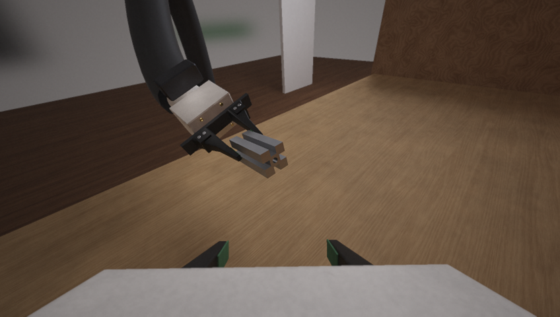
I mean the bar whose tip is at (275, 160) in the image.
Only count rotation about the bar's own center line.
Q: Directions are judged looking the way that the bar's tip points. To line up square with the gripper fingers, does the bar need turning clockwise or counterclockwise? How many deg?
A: clockwise, 16 deg
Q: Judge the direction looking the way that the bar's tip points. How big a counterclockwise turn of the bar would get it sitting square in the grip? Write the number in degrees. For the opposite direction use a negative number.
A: -16
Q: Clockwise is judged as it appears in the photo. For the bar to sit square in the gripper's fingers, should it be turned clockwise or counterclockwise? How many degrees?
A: counterclockwise, 16 deg
